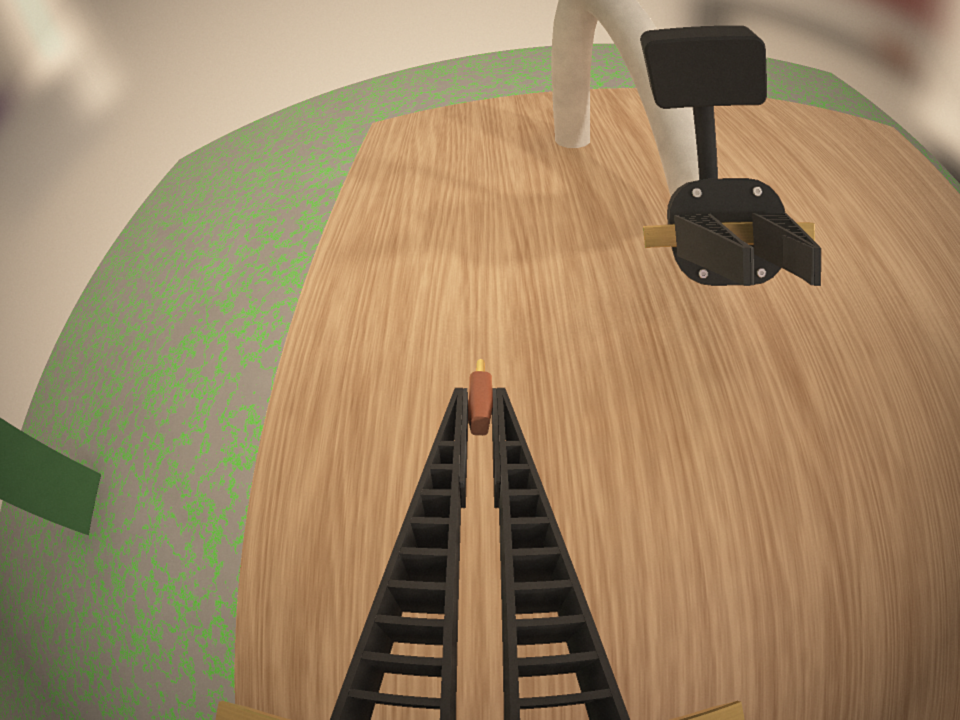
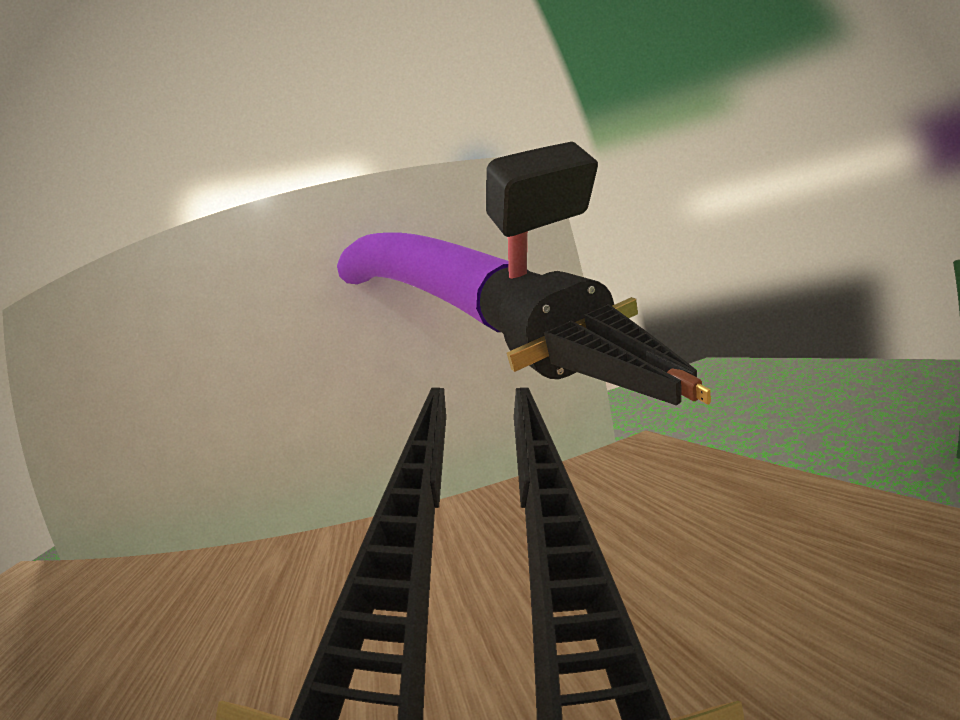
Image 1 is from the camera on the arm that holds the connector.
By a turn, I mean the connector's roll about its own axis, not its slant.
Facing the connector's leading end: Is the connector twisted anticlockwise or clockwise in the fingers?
Anticlockwise
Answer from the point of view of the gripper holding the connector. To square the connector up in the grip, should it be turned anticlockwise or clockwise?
Anticlockwise
